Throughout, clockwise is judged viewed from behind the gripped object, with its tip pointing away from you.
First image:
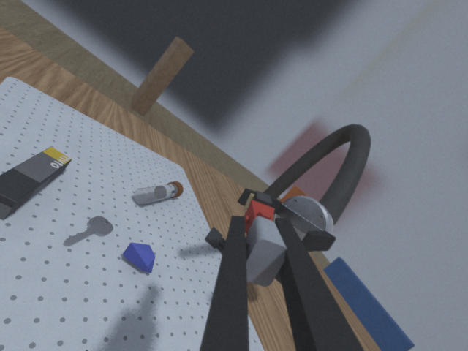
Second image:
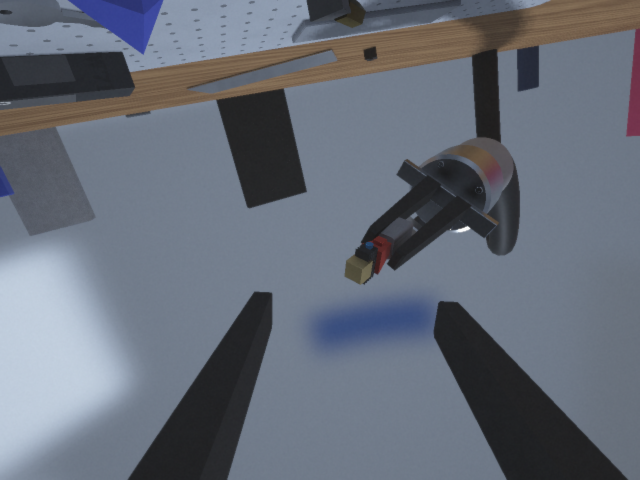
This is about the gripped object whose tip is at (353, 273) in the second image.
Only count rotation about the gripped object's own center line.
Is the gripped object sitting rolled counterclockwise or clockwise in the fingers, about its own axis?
Clockwise
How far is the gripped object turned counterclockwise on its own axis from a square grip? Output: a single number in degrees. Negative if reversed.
-19
